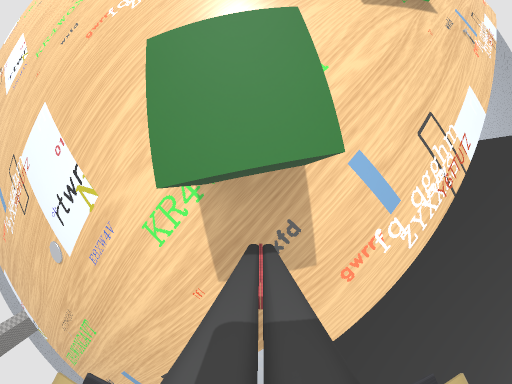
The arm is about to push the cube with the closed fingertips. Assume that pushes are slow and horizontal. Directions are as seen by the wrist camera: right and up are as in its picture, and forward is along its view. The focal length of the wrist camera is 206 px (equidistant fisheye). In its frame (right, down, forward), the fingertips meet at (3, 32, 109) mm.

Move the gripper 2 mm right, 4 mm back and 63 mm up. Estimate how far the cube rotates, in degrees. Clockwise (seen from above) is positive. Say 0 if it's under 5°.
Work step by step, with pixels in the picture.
The push goes from (260, 250) to (265, 132).
In the picture, it goes mostly up.
The center of mass is at (240, 108). Projected to the push's height, it's at (243, 120).
The push's line passes right of the center of mass.
Pushing up, right of the center of mass, turns it counterclockwise.
Answer: -11
